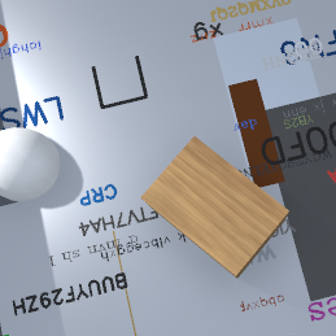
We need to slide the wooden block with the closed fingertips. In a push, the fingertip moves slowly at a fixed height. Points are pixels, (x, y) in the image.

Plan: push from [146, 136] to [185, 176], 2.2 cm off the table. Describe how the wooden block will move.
It slides along with almost no turn.
